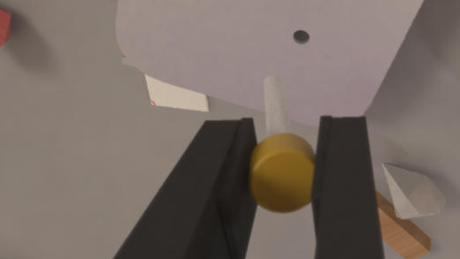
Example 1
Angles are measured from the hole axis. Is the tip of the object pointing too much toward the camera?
No
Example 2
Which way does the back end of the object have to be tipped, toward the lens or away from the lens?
Away from the lens
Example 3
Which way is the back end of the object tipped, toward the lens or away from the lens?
Toward the lens
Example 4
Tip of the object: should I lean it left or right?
Right.
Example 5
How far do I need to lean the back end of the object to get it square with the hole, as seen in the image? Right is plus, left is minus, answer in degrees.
-6°
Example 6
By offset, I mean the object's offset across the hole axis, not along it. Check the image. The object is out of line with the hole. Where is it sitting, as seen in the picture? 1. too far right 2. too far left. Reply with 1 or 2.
2
